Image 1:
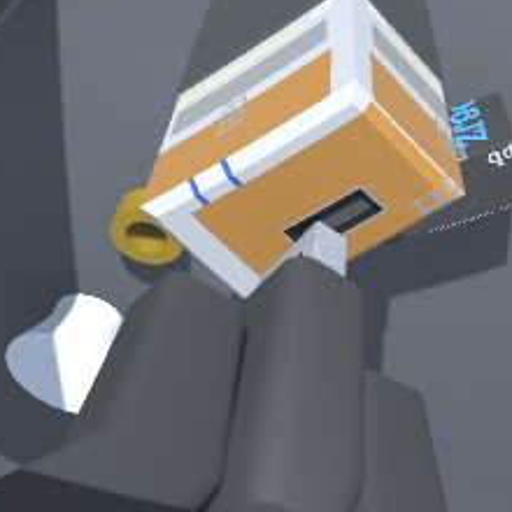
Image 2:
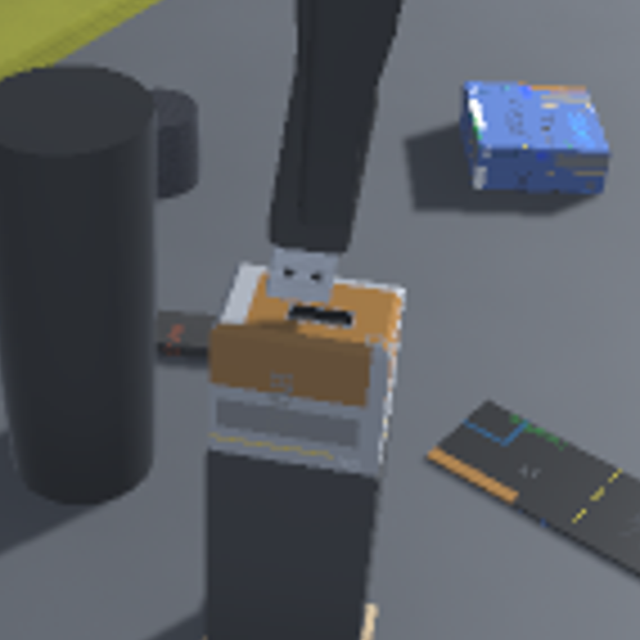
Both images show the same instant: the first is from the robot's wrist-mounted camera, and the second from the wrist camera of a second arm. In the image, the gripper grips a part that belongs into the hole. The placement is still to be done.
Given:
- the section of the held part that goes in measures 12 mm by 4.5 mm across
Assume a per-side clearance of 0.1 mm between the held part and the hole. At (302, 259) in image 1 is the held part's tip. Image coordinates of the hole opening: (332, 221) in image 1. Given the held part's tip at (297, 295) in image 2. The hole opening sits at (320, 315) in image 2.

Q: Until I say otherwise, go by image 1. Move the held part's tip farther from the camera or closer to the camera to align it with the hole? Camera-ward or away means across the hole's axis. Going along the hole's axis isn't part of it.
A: closer
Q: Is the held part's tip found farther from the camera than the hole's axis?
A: yes
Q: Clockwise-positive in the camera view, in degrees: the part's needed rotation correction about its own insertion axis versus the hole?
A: 13.6°
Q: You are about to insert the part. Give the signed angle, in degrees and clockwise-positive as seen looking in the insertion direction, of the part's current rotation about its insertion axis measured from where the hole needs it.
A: -13.6°
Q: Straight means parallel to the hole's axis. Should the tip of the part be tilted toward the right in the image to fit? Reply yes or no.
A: no
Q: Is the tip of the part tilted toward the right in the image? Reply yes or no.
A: yes
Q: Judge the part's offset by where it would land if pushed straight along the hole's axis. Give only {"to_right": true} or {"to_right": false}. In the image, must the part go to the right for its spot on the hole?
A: {"to_right": true}
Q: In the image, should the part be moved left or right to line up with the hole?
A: Right
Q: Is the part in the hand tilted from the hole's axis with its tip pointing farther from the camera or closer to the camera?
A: farther
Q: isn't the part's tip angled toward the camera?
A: no
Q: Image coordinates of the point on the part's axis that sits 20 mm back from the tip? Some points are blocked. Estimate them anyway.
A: (288, 351)
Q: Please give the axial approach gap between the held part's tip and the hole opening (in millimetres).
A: 4.2
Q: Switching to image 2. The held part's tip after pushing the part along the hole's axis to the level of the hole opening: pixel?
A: (296, 312)
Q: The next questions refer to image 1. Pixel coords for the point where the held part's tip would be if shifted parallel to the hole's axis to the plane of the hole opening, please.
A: (303, 238)
